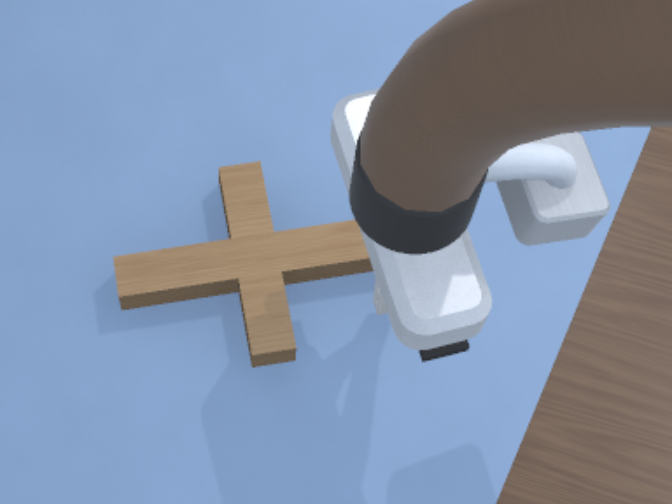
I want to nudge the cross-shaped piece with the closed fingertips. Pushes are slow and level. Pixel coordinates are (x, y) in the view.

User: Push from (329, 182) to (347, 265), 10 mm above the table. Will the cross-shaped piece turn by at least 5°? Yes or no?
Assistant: Yes
